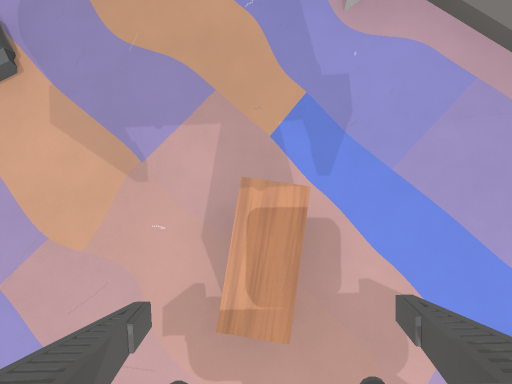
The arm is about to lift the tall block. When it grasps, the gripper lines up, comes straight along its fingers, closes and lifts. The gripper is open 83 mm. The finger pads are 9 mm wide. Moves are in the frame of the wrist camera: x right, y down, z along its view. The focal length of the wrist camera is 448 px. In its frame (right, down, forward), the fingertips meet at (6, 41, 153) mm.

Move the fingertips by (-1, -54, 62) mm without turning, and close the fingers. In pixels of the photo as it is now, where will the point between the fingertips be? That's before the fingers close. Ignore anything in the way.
(266, 164)

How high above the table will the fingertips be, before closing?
49 mm

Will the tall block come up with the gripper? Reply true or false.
false

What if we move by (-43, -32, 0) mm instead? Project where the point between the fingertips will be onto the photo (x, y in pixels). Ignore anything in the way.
(145, 218)

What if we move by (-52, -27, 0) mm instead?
(121, 230)

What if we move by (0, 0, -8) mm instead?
(273, 317)

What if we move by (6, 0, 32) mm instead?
(284, 290)

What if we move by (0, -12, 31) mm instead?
(269, 260)

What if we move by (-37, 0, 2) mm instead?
(166, 309)

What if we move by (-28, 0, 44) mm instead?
(205, 284)

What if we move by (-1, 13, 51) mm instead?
(265, 308)
